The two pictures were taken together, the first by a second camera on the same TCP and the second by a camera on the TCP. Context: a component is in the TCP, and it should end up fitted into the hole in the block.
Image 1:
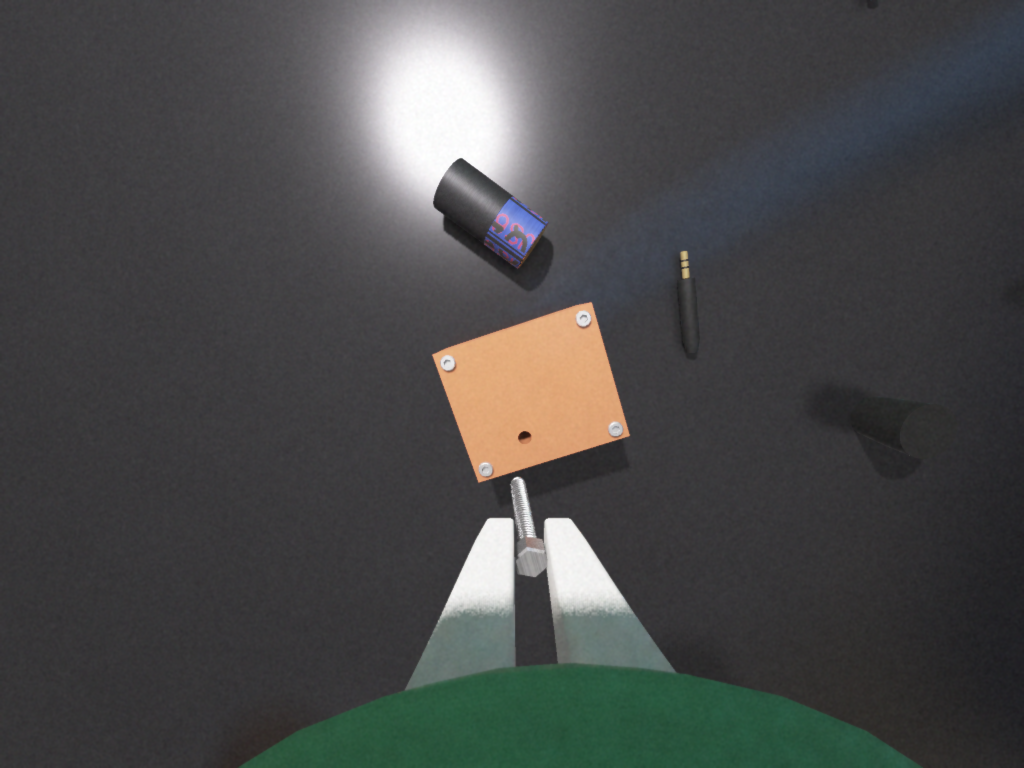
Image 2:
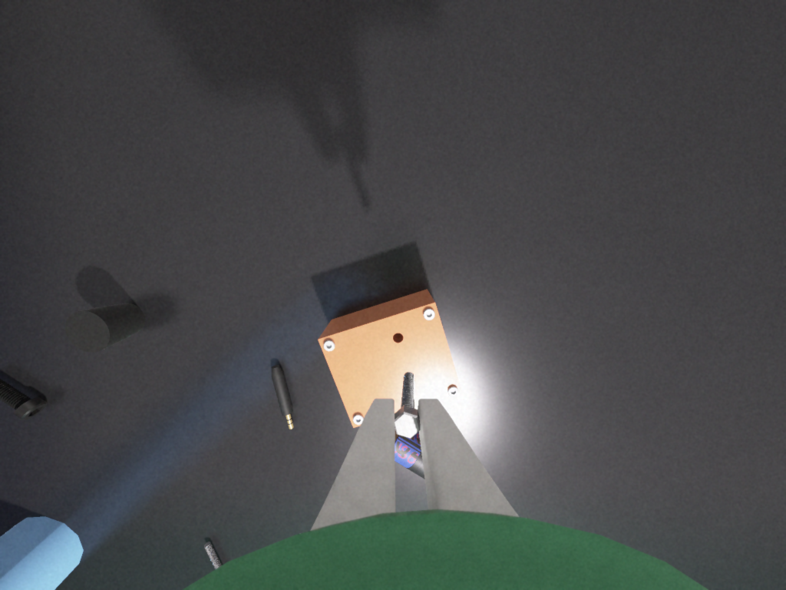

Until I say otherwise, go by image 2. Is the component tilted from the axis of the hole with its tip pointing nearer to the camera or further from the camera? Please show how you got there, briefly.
If it were straight, the component would be seen about 28° from end-on
It's seen about 23° from end-on
Its rear end leans 28 - 23 = 5° nearer to the camera, so its tip points further from the camera
So: further
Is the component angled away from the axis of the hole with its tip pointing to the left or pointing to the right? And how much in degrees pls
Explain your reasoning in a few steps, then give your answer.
Tip at (409, 376)
30 mm back along its center line: (407, 412)
If it were straight, that would be at (413, 419)
The difference has a component of 5.7 px to the left
At about 2.97 px/mm, that's 5.7 / 2.97 = 1.9 mm
Its rear end leans asin(1.9 / 30) = 4° that way, so its tip points to the right
So: right, 4°
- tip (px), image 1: (517, 483)
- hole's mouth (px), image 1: (524, 437)
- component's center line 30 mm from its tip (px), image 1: (527, 541)
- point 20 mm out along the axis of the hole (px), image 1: (526, 452)
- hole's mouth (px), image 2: (398, 337)
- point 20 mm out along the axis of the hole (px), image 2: (398, 351)
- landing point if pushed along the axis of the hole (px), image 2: (404, 337)
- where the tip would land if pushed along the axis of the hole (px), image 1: (516, 438)
